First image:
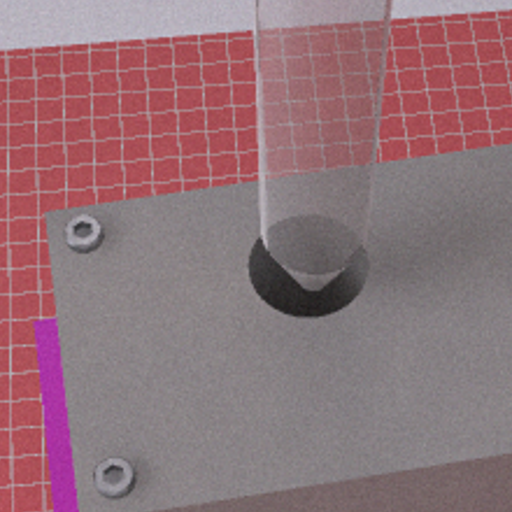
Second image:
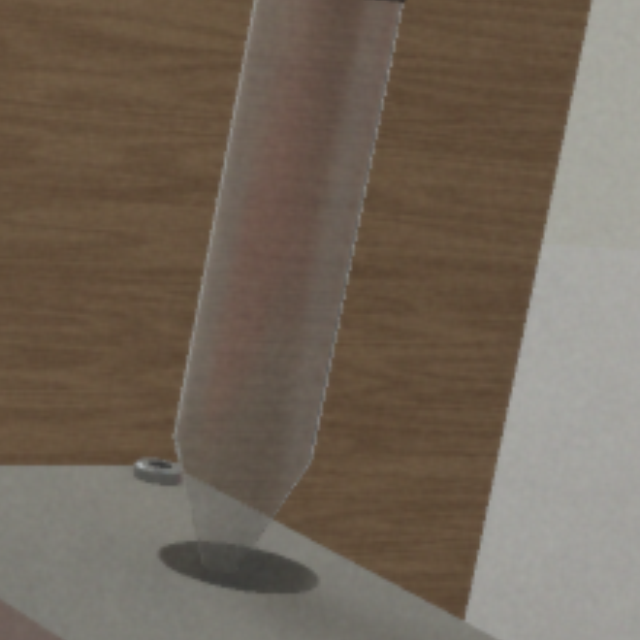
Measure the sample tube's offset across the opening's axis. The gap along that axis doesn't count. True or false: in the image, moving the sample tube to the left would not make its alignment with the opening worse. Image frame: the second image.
False
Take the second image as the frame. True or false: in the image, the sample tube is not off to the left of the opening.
False
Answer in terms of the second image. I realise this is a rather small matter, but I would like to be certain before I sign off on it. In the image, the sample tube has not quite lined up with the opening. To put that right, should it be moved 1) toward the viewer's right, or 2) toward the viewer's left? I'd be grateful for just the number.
1
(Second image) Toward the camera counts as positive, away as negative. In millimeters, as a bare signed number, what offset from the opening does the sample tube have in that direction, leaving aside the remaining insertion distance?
1.9
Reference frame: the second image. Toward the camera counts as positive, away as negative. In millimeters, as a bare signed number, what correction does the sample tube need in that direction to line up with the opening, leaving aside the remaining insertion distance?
-1.9
